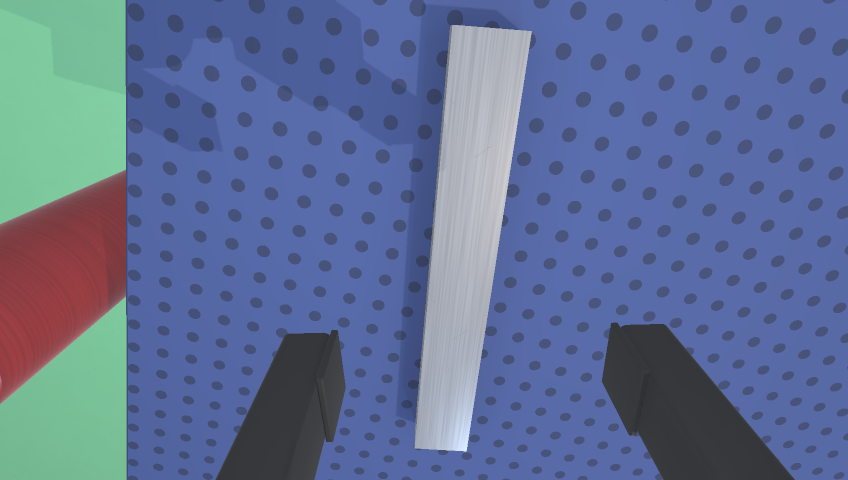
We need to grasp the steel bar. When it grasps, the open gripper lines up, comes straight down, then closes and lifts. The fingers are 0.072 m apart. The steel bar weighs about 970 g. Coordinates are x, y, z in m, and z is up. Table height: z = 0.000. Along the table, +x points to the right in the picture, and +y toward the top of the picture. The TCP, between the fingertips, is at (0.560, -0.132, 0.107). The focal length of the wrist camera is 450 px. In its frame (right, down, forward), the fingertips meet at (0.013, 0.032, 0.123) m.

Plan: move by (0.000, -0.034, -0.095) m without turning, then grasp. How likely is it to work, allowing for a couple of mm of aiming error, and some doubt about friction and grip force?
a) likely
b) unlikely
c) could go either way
a

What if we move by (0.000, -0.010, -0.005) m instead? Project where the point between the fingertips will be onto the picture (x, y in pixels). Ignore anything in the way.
(468, 373)

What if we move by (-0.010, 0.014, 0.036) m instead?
(439, 417)

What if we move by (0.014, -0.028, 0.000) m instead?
(514, 430)

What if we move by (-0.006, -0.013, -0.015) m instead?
(447, 358)

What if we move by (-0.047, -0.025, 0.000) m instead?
(310, 421)

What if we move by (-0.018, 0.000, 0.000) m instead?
(406, 355)

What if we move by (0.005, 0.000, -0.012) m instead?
(486, 330)
